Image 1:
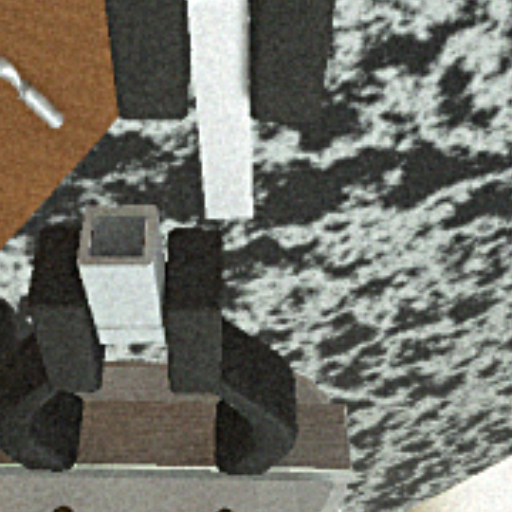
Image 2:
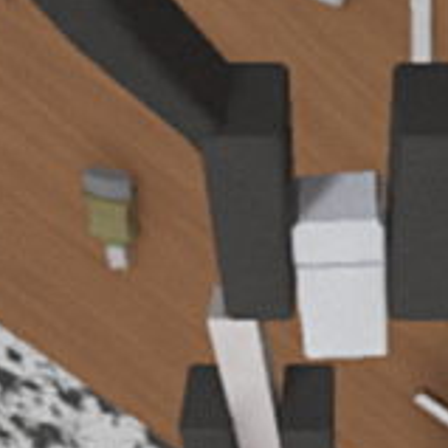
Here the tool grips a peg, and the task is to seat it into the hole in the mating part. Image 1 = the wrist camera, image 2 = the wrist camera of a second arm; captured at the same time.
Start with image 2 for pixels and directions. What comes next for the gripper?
Roll the peg 2.9° clockwise, as seen from its rear end. Move the peg 16.1 mm right and 8.6 mm toward the camera. Then slide it straight in.
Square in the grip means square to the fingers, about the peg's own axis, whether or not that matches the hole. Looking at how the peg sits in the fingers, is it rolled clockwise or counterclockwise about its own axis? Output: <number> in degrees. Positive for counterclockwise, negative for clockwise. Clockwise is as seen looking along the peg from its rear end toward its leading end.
2.7
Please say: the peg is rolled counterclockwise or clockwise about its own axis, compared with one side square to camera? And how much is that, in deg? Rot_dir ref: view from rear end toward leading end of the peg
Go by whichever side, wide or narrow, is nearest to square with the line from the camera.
counterclockwise, 16.2°
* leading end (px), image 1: [228, 200]
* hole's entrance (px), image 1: [118, 234]
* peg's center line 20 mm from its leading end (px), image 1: [223, 111]
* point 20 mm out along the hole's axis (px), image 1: [99, 147]
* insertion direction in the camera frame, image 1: [0.05, 0.68, 0.73]
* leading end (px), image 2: [234, 302]
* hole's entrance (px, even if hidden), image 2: [346, 326]
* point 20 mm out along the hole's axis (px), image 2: [352, 408]
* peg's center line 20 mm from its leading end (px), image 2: [252, 383]
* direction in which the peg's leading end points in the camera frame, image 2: [-0.05, -0.66, -0.75]
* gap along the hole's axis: 0.3 mm
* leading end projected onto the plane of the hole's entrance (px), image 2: [234, 300]
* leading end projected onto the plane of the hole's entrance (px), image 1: [228, 201]
